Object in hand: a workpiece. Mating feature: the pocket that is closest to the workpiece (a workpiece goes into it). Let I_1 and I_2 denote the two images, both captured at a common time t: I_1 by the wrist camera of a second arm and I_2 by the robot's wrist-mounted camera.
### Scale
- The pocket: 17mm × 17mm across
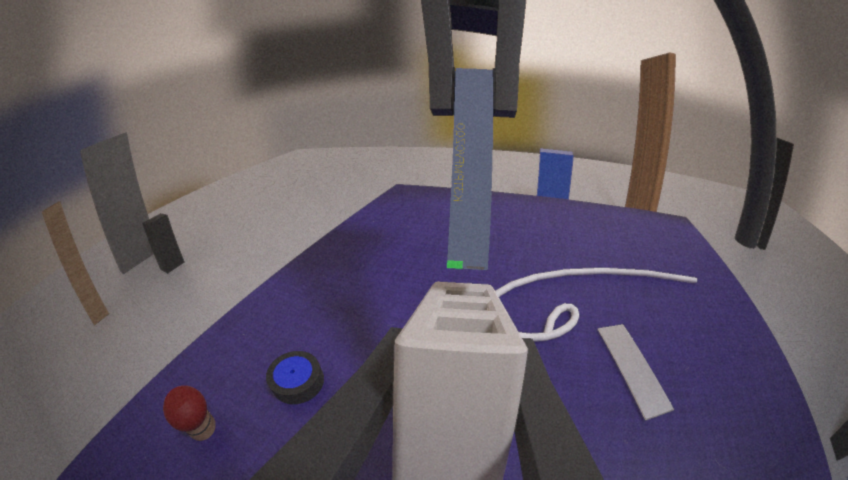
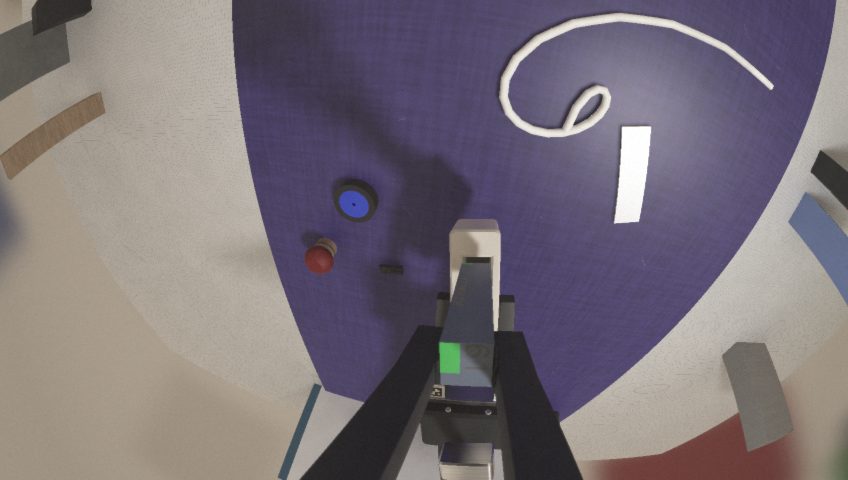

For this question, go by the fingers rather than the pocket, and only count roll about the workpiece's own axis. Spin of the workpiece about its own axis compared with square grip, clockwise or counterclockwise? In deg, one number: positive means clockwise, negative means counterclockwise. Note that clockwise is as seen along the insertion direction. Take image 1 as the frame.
-2.8
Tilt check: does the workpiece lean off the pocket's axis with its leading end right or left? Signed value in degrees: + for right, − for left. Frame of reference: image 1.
0.0
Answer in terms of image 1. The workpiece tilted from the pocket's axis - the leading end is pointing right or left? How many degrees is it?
0.0°
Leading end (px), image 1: (467,267)
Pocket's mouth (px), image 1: (465,291)
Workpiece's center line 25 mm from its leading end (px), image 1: (470,208)
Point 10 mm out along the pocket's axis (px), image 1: (466,268)
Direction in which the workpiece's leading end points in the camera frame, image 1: [-0.05, 1.00, 0.01]
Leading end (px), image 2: (476,276)
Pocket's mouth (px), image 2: (476,271)
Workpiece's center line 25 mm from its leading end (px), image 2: (474,292)
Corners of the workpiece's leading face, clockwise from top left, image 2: (461,262), (490,262), (490,290), (461,289)
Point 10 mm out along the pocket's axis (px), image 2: (476,276)
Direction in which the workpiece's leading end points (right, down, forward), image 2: [0.18, -0.20, 0.96]
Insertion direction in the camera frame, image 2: [0.17, -0.20, 0.96]
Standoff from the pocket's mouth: 10.4 mm
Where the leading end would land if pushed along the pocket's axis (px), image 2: (476,271)
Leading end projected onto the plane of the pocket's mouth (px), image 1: (465,291)
